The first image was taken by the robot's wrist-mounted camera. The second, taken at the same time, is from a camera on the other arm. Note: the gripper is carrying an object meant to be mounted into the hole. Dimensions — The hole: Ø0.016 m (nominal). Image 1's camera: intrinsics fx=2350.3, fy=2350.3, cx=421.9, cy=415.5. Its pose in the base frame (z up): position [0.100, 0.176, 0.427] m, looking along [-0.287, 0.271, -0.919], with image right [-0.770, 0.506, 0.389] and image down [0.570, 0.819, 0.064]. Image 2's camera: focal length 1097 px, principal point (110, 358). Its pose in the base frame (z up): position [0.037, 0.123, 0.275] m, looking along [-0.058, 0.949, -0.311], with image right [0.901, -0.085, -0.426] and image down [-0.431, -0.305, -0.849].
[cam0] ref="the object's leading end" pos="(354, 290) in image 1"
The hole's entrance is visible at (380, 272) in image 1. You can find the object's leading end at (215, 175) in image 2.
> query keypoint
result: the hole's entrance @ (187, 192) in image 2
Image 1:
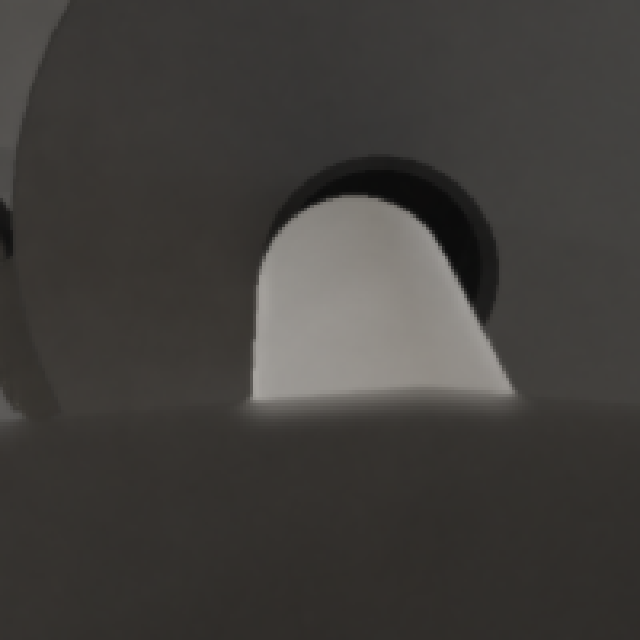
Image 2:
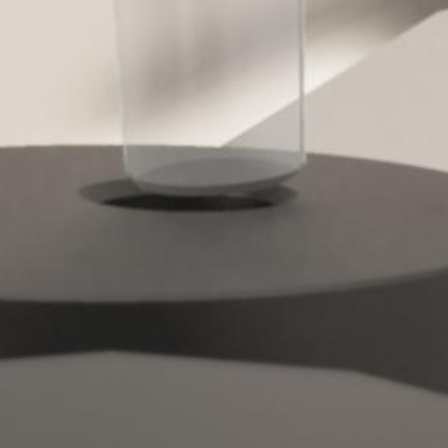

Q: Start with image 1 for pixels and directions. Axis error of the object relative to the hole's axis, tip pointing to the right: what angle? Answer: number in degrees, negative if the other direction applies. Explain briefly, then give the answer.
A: Tip at (354, 290)
30 mm back along its center line: (368, 359)
If it were straight, that would be at (352, 404)
The difference has a component of 17.1 px to the right
At about 15.19 px/mm, that's 17.1 / 15.19 = 1.1 mm
Its back end leans asin(1.1 / 30) = 2° that way, so its tip points to the left
Answer: -2

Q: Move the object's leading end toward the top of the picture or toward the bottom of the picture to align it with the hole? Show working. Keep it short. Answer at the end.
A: Tip at (354, 290), hole at (380, 272)
Gap along the axis ≈ 1.4 mm
Pushed straight in, it lands at (354, 286)
Its miss has a component of 13.2 px toward the bottom of the picture
Scale that way ≈ 12.34 px/mm
Offset = 13.2 / 12.34 = 1.1 mm
Answer: Up

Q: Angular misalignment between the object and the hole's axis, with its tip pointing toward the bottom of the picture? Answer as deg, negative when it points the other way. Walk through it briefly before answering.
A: Tip at (354, 290)
30 mm back along its center line: (368, 359)
If it were straight, that would be at (352, 404)
The difference has a component of 44.8 px toward the top of the picture
At about 14.54 px/mm, that's 44.8 / 14.54 = 3.1 mm
Its back end leans asin(3.1 / 30) = 6° that way, so its tip points toward the bottom of the picture
Answer: 6
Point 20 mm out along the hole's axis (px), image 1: (382, 341)
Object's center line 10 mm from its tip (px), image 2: (210, 53)
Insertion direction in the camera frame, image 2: [0.00, 0.95, 0.31]
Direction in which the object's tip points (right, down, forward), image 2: [0.08, 0.92, 0.38]
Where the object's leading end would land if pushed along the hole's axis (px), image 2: (214, 192)
